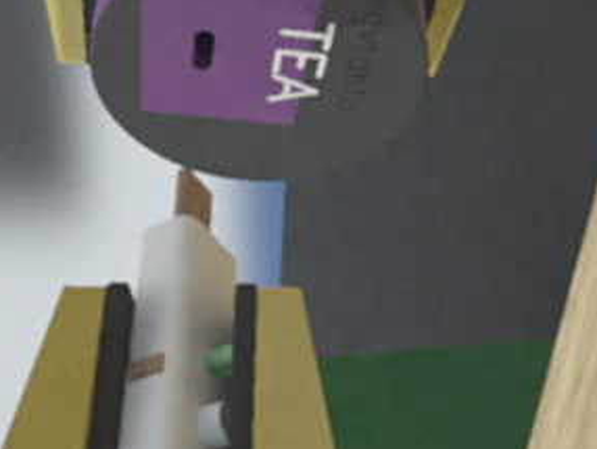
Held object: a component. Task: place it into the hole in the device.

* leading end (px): (195,183)
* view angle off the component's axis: 47°
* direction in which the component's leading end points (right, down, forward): [-0.01, -0.79, 0.62]
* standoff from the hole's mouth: 17.2 mm
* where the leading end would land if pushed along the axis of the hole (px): (203,59)
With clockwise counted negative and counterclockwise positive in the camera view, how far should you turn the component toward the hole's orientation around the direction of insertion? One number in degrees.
-37°
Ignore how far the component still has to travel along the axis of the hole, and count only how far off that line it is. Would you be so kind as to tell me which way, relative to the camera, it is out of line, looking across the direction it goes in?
Away from the camera
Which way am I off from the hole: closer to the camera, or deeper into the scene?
Deeper into the scene.
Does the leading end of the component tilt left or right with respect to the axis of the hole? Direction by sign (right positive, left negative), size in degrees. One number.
0
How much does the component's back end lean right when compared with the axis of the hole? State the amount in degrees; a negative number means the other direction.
0
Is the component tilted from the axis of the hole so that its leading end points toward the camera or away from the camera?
away
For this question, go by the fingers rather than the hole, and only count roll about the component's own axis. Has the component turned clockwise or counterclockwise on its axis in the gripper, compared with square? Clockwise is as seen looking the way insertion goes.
counterclockwise
